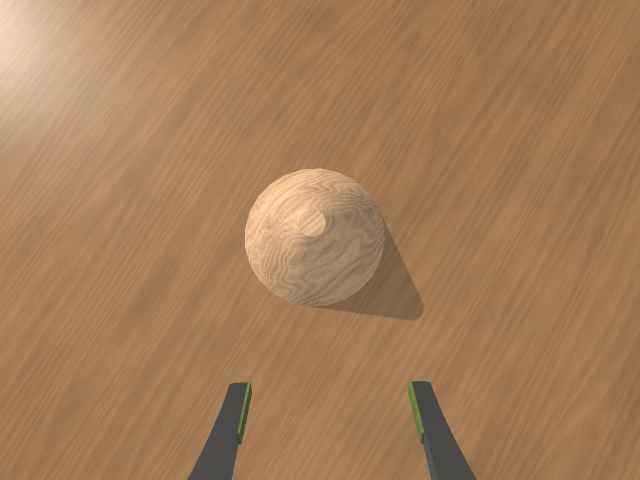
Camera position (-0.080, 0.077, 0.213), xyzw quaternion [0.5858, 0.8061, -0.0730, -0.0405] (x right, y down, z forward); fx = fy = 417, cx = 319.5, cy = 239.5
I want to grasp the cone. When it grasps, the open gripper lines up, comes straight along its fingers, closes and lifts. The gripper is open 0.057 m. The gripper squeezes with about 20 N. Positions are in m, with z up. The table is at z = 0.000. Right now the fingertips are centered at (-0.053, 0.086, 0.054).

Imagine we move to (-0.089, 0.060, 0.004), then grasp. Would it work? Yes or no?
No
